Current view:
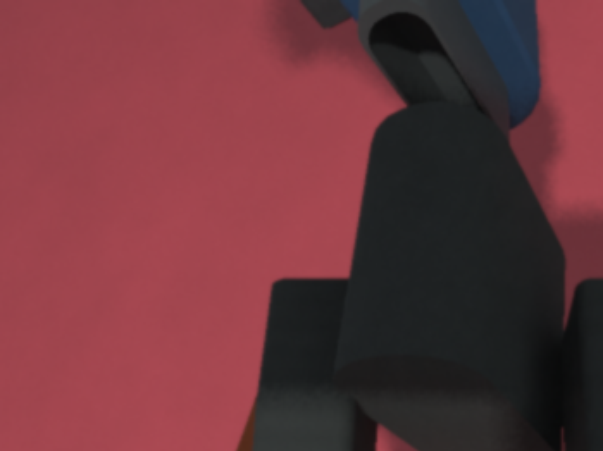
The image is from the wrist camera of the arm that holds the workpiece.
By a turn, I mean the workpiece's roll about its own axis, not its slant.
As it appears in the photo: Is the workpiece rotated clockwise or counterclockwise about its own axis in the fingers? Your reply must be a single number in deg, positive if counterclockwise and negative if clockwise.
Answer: +23.9
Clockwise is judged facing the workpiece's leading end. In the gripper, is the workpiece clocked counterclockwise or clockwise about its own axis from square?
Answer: clockwise
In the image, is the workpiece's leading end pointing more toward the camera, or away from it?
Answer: away
